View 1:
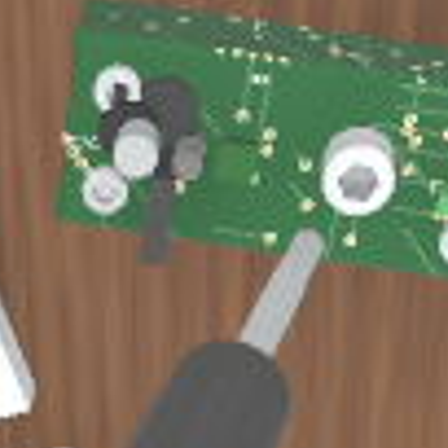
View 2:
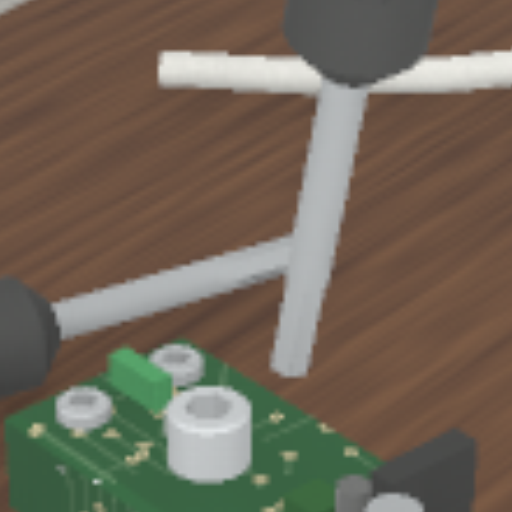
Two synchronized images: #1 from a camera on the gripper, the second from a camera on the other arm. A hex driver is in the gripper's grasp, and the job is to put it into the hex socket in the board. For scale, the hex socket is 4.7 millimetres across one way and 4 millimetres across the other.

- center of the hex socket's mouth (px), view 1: (358, 183)
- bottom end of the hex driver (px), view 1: (308, 244)
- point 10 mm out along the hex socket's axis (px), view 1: (359, 223)
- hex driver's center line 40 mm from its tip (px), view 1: (216, 422)
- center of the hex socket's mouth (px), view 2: (208, 406)
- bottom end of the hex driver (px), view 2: (289, 366)
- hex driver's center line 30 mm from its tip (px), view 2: (345, 84)
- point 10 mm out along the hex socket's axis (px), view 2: (207, 311)
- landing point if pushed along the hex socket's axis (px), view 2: (289, 402)
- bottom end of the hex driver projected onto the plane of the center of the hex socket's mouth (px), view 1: (308, 228)

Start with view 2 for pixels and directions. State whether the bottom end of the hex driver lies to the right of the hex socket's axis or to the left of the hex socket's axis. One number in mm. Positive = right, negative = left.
7

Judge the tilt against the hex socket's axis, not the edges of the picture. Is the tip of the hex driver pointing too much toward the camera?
No

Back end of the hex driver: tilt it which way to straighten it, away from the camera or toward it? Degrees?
Away from the camera, 8.8°

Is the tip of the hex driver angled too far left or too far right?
Too far left

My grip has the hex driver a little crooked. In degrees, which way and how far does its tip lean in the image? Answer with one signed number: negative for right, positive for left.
7.8°

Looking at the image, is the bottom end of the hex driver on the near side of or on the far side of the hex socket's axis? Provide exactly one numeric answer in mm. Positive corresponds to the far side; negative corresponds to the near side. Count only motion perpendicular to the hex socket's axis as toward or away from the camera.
1

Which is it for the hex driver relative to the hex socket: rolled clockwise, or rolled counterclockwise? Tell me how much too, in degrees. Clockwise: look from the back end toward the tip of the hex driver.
Unclear from this view: probably between 11.0° clockwise and 20.0° counterclockwise. A closer look or another angle would help.

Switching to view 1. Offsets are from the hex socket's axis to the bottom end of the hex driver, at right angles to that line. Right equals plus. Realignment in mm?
5 mm

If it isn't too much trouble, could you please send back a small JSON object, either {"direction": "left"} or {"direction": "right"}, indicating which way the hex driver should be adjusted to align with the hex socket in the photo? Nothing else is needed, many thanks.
{"direction": "right"}

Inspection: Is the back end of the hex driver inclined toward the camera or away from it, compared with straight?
The back end is inclined 2.1° toward the camera.

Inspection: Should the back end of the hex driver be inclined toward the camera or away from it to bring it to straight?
The back end should be inclined 2.1° away from the camera.
